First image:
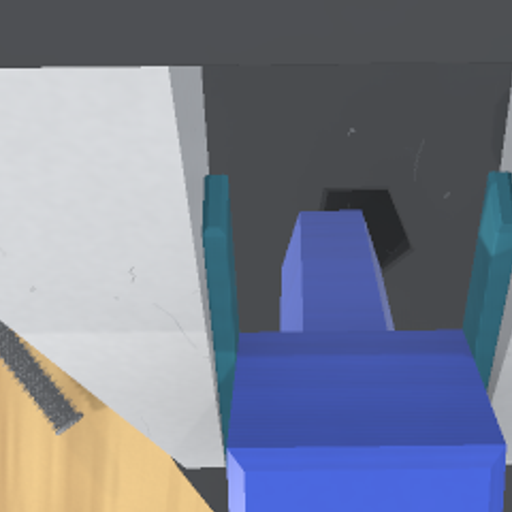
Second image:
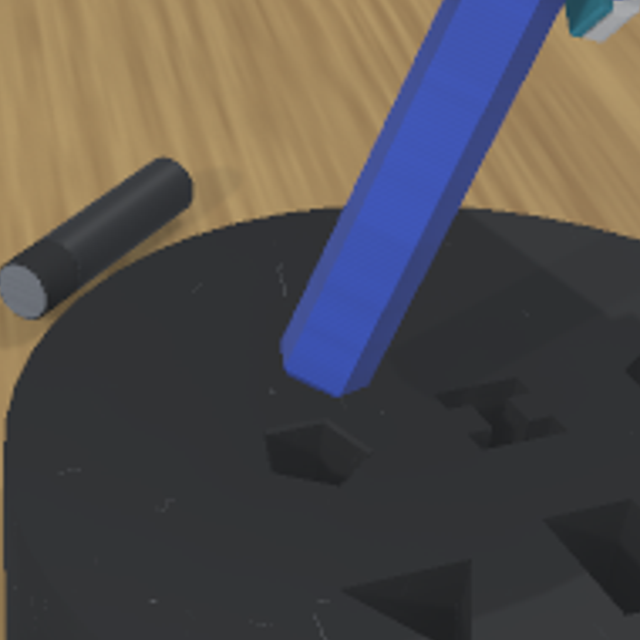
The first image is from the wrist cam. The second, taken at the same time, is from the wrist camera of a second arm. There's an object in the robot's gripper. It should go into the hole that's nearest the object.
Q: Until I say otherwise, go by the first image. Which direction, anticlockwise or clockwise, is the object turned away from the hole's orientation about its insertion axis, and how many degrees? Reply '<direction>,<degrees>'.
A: clockwise,6
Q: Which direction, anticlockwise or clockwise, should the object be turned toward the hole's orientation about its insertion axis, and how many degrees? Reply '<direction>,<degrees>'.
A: anticlockwise,6
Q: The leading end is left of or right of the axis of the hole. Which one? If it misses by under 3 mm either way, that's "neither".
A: neither
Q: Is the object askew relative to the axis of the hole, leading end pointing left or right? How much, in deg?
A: Left, 20°
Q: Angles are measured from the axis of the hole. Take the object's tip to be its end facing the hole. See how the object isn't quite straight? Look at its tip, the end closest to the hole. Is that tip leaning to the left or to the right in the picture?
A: Left
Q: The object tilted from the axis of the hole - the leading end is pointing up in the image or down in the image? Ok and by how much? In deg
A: Down, 3°
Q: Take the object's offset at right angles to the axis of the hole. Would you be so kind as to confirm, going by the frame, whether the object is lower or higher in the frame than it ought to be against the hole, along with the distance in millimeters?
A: Higher, 1.1 mm
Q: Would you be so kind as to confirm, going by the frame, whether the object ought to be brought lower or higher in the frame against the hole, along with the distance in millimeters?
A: Lower, 1.1 mm
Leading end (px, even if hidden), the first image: (330, 250)
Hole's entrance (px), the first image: (360, 233)
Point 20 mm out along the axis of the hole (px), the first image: (304, 289)
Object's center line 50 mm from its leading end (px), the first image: (351, 437)
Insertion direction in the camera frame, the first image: [0.33, -0.40, 0.85]
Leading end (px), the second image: (318, 373)
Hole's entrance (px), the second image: (314, 450)
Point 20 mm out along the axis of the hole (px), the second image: (335, 303)
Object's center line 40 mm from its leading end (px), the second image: (484, 36)
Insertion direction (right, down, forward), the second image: [-0.01, 0.78, 0.63]
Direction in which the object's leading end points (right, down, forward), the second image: [-0.33, 0.80, 0.50]
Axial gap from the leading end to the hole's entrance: 10.1 mm
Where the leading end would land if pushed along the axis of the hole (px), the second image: (308, 445)
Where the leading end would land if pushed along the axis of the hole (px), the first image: (357, 223)
